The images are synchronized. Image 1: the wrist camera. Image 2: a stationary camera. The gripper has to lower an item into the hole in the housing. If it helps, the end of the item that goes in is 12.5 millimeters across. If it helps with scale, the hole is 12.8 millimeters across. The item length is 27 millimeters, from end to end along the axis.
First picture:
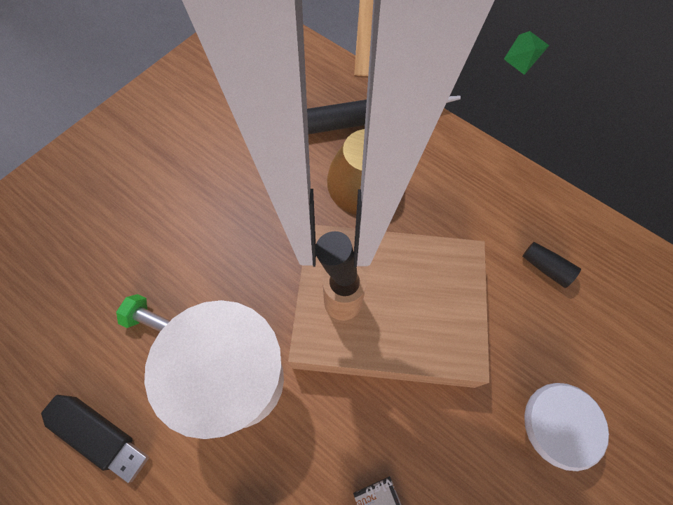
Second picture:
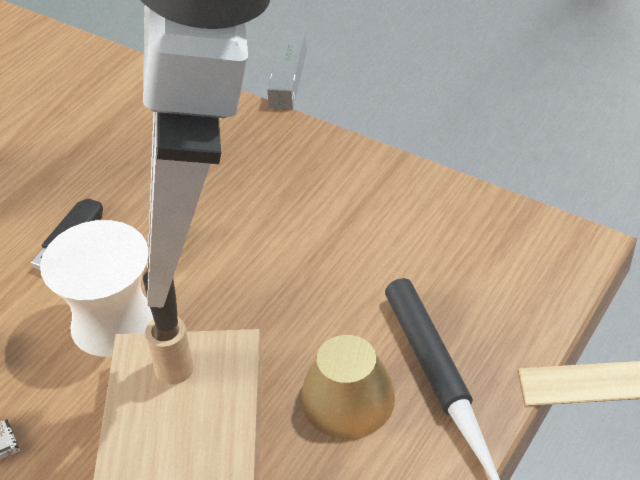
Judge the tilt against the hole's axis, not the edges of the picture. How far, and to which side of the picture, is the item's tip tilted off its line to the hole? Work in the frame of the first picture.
10° to the right

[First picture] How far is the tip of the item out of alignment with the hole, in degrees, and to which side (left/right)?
10 degrees, right

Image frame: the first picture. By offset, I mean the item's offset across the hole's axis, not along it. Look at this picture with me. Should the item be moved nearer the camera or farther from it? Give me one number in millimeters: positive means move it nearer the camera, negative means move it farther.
+1 mm
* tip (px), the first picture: (345, 274)
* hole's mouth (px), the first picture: (344, 281)
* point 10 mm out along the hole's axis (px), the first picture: (345, 273)
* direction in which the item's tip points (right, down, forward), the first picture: [0.16, 0.39, 0.91]
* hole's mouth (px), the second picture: (165, 330)
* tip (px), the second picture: (166, 323)
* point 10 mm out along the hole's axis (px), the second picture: (161, 316)
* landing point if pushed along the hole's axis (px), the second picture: (168, 330)
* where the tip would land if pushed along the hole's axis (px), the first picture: (344, 278)

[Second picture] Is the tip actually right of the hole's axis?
yes

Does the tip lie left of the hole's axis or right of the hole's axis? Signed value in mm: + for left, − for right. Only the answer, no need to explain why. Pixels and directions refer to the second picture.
-1
